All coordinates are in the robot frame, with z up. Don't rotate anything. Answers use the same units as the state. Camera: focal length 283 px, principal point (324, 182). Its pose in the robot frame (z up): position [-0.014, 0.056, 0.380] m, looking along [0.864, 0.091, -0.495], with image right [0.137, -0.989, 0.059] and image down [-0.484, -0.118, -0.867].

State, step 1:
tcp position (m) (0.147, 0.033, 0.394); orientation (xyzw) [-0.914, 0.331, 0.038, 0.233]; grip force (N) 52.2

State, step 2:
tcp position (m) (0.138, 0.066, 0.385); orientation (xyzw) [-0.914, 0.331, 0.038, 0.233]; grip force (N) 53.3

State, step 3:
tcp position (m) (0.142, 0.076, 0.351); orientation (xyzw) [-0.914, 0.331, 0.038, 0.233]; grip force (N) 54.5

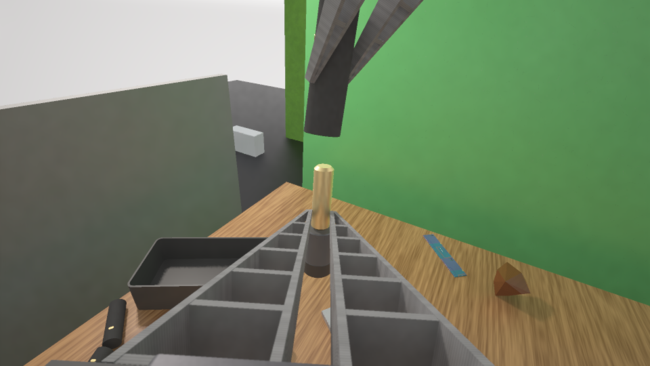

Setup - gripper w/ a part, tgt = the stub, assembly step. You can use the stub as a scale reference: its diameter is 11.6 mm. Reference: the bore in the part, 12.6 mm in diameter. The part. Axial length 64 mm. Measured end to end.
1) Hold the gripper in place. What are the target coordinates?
(0.142, 0.076, 0.351)
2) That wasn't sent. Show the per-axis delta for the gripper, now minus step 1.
(-0.005, 0.043, -0.043)
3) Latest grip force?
54.5 N
